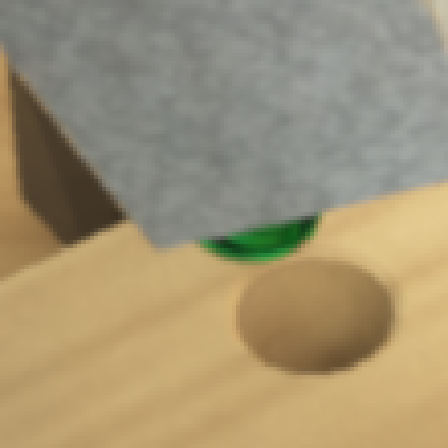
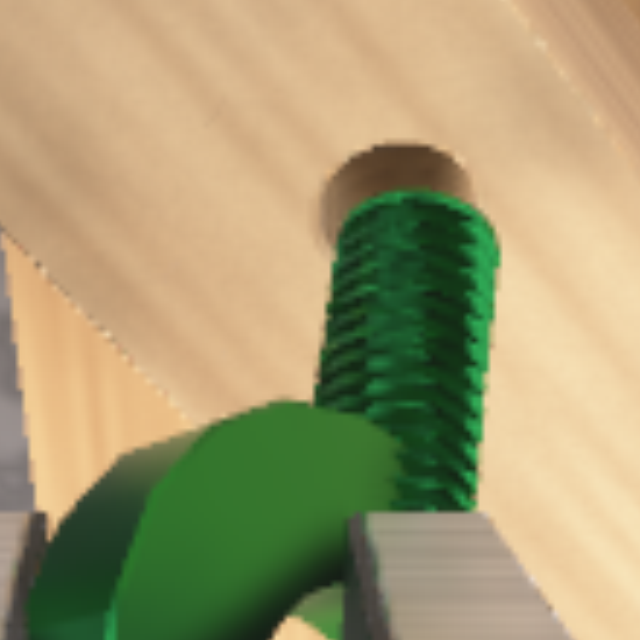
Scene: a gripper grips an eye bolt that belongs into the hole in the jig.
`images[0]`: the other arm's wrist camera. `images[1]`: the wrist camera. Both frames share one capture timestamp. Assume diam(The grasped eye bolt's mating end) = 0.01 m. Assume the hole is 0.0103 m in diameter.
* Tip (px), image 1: [241, 198]
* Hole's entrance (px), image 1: [314, 308]
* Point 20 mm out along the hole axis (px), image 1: [301, 68]
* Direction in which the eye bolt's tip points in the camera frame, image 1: [-0.28, 0.44, 0.85]
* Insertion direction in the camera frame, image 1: [0.00, 0.61, 0.79]
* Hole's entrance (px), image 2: [398, 215]
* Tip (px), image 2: [419, 240]
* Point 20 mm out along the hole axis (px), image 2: [425, 403]
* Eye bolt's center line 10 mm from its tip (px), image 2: [402, 372]
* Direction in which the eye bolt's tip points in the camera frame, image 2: [0.16, -0.81, 0.57]
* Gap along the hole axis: 9.3 mm
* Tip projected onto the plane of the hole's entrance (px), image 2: [406, 160]
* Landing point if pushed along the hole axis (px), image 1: [250, 303]

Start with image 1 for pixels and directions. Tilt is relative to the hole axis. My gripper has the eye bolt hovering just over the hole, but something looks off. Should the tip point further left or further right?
Further right.

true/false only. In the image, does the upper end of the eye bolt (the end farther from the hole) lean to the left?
false

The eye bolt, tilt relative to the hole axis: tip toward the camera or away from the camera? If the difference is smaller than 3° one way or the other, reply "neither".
Away

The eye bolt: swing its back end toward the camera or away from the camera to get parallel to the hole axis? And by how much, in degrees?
12° away

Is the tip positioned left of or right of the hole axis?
Left

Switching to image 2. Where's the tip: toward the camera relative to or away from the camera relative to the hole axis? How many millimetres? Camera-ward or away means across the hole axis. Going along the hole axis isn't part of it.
4.0 mm toward

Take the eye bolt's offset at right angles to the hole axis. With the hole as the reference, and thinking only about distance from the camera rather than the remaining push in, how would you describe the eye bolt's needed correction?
Further from the camera

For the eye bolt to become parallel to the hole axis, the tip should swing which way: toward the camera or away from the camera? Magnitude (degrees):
15° away

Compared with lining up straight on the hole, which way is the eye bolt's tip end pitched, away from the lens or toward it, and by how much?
Toward the lens, 15°
